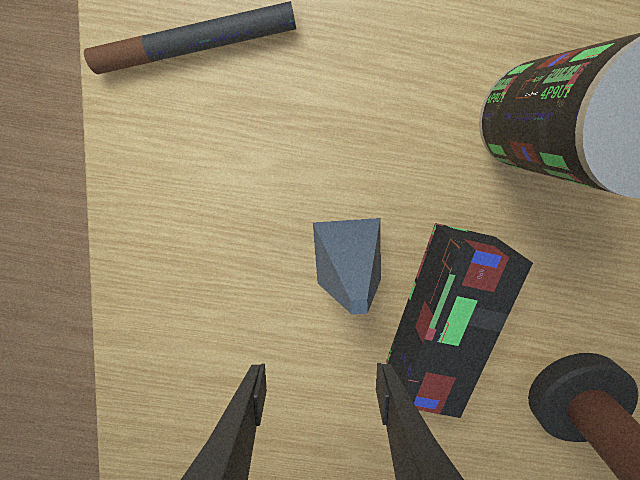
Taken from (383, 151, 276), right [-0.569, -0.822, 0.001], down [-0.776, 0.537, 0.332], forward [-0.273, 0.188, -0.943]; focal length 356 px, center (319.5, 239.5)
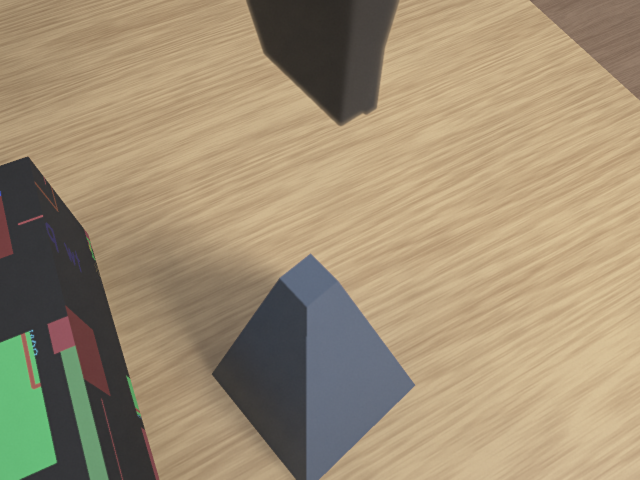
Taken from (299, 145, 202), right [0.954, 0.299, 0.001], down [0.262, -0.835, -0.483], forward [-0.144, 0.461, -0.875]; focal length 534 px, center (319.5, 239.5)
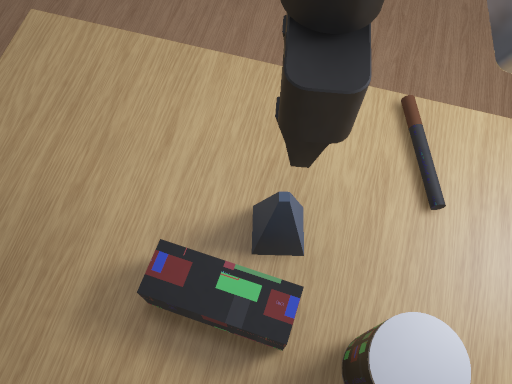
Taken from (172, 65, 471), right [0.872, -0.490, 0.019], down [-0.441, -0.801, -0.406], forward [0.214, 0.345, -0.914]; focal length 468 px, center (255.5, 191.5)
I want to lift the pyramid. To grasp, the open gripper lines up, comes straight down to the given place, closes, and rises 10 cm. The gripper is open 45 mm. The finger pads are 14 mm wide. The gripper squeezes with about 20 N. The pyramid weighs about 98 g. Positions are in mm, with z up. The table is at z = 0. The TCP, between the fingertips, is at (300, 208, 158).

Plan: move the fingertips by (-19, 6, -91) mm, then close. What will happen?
A finger hits the pyramid on the way in.
